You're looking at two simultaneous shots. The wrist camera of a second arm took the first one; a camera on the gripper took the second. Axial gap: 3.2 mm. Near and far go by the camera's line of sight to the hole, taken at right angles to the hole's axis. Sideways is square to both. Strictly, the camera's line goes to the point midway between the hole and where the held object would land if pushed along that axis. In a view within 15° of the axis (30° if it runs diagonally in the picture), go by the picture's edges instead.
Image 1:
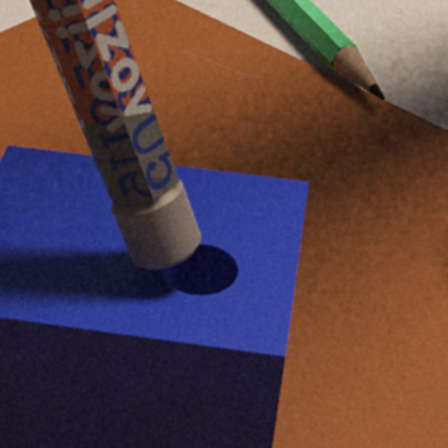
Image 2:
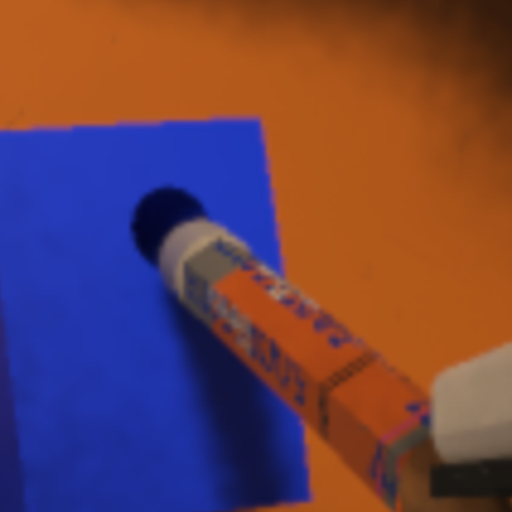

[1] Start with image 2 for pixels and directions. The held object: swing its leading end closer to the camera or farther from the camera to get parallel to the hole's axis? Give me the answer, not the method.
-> closer
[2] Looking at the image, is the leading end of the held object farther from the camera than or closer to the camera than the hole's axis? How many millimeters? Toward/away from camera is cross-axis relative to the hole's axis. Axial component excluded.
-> 0.0 mm
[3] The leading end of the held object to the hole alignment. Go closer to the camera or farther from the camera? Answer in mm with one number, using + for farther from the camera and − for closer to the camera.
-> 0.0
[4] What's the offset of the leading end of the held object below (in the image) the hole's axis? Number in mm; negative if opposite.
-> +4.3
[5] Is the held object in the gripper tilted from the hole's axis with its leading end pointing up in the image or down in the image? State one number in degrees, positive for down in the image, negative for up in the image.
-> -18
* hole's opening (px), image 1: (199, 269)
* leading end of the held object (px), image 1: (168, 253)
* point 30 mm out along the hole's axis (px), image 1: (208, 70)
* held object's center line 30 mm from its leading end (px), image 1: (84, 35)
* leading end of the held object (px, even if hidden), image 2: (196, 259)
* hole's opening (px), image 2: (172, 230)
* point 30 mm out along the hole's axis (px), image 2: (278, 181)
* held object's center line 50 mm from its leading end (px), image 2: (340, 385)
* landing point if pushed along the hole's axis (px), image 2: (186, 263)
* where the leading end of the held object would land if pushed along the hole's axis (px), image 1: (168, 271)
